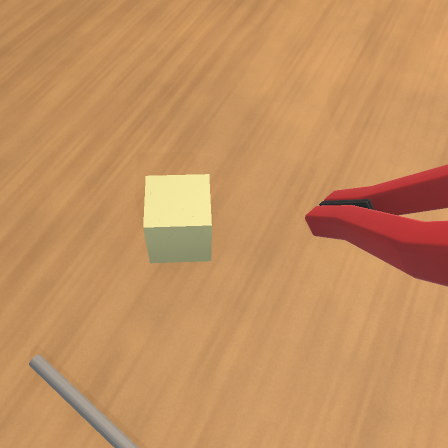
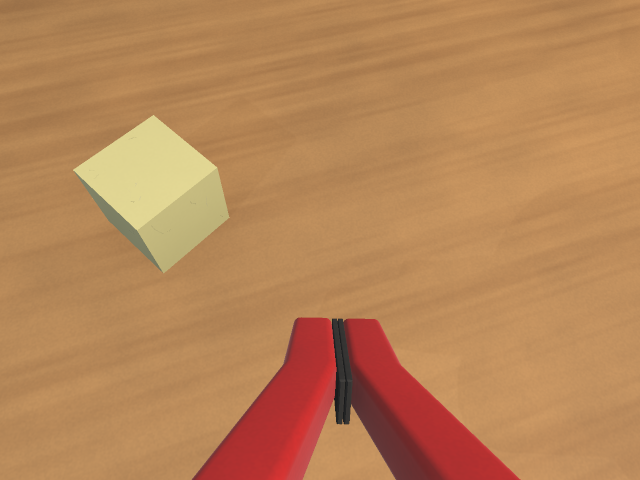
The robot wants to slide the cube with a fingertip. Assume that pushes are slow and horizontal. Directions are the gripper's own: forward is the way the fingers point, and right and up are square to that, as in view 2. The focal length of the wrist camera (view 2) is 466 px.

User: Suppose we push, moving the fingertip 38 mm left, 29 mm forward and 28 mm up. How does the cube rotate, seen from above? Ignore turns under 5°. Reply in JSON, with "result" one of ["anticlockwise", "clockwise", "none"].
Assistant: {"result": "anticlockwise"}

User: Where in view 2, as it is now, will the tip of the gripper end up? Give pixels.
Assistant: (209, 203)
